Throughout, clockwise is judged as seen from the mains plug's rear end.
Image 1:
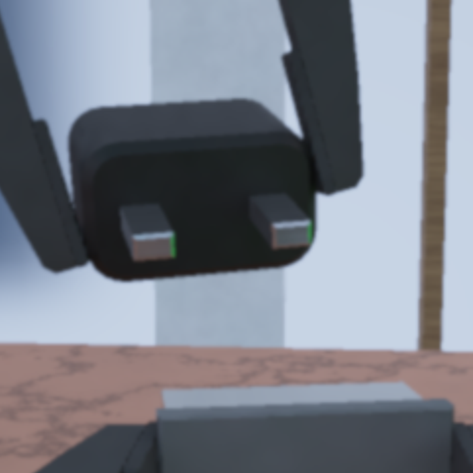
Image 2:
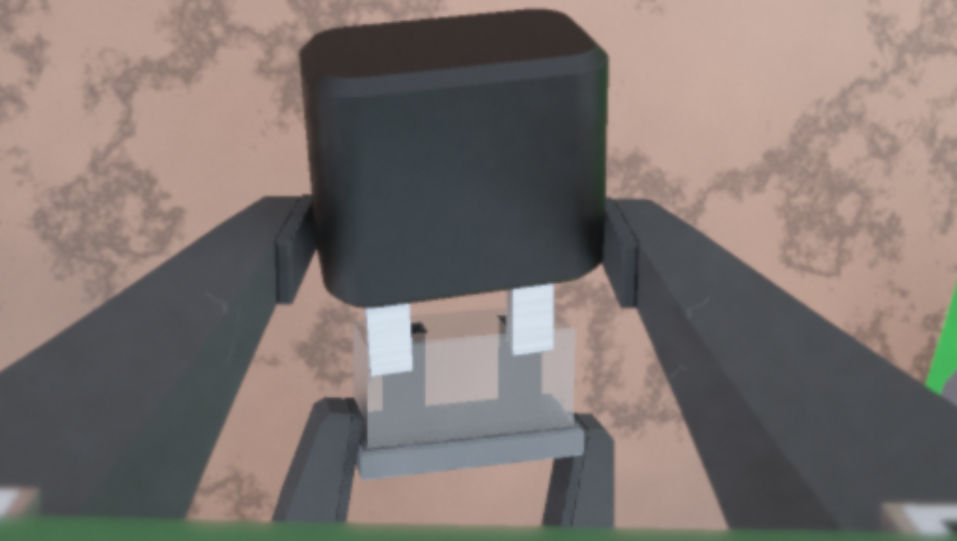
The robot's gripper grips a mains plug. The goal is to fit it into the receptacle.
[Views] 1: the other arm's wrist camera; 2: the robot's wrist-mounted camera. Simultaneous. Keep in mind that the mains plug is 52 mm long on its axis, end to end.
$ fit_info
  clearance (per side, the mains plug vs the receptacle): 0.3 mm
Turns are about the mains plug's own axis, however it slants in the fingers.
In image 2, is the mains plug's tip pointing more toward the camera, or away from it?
away
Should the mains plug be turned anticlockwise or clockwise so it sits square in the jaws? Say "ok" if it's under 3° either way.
clockwise
